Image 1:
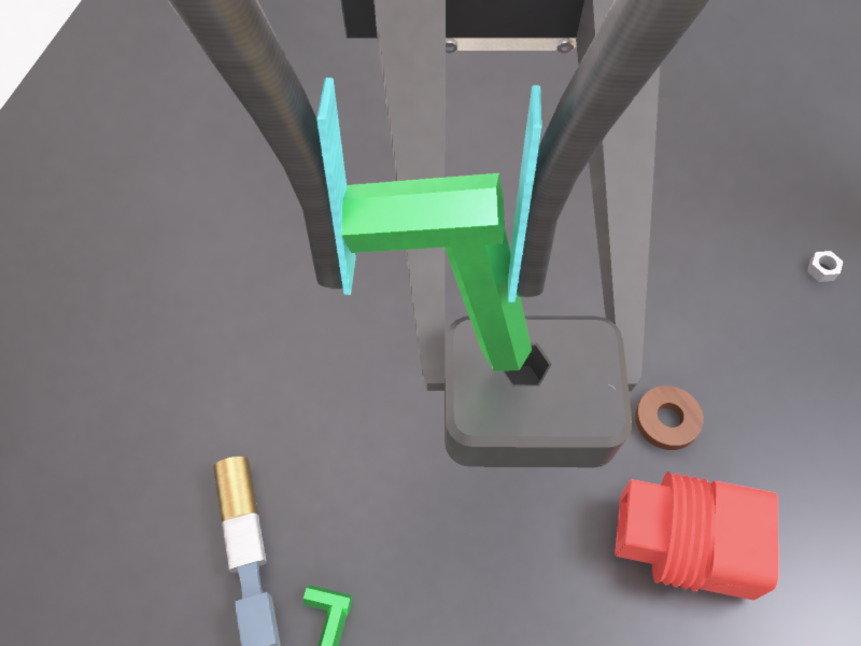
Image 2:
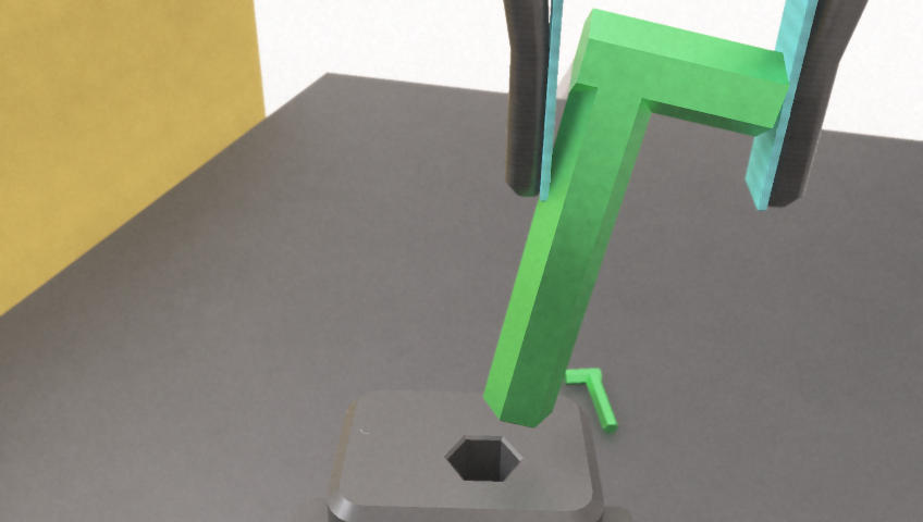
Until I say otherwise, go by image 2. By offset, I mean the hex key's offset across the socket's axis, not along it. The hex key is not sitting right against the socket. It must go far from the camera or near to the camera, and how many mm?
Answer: Near to the camera, by 1.1 mm.

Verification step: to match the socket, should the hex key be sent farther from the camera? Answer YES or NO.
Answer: NO

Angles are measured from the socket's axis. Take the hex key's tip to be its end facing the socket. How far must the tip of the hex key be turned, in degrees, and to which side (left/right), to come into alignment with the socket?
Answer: 11.3 degrees, right

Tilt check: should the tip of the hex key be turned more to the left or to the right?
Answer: right

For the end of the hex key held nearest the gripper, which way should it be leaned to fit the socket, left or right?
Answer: left

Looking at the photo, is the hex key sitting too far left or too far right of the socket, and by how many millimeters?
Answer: Too far right, 4.2 mm

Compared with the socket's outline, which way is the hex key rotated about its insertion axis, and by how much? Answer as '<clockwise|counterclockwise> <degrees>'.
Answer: clockwise 2.7
